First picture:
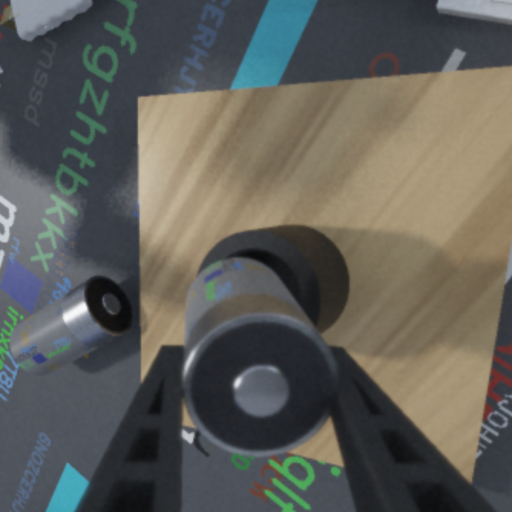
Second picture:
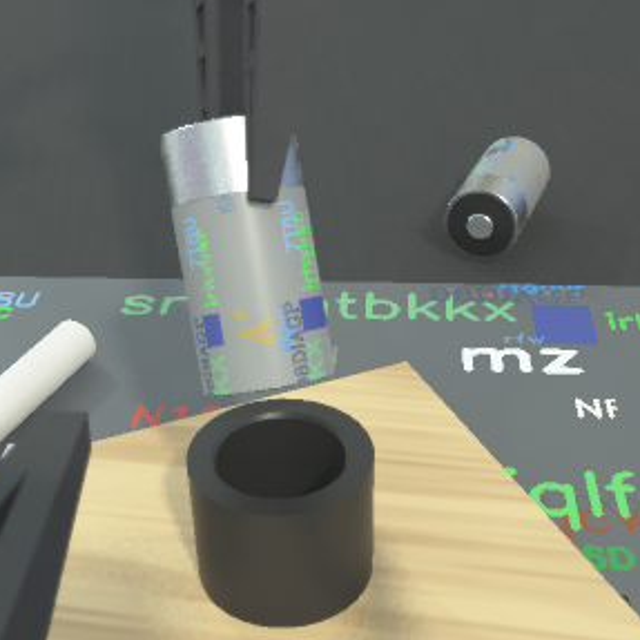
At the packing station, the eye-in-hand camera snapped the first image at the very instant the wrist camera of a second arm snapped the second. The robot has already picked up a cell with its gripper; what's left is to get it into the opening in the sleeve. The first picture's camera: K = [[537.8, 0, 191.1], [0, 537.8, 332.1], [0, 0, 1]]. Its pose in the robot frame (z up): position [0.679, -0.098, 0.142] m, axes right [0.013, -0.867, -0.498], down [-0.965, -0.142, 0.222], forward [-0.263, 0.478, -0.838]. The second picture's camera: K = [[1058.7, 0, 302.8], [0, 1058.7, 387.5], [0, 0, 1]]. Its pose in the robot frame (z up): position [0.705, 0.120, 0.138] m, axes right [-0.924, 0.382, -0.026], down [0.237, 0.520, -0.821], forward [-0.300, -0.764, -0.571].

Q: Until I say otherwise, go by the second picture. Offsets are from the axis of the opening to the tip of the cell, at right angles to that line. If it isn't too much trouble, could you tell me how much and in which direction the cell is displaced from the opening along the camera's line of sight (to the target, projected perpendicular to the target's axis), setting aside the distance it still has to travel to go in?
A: 1.8 mm away from the camera

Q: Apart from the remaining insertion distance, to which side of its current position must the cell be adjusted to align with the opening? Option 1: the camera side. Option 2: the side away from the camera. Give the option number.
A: 1

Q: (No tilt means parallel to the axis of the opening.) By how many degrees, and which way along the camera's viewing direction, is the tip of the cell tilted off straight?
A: 29° toward the camera

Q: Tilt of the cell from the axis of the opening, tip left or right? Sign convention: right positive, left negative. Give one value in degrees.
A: 7

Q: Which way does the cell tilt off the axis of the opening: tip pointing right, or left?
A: Right
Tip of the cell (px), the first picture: [236, 308]
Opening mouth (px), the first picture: [253, 299]
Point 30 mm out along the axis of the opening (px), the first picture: [202, 321]
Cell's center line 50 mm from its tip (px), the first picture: [261, 389]
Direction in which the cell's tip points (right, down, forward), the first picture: [0.00, -0.31, 0.95]
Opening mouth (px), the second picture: [280, 452]
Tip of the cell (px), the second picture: [269, 384]
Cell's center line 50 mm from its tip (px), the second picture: [225, 128]
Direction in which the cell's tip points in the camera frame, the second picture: [0.17, 0.98, 0.10]
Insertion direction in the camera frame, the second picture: [0.03, 0.82, 0.57]
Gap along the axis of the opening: 15.8 mm
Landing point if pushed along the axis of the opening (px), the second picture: [273, 447]
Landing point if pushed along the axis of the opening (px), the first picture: [260, 297]
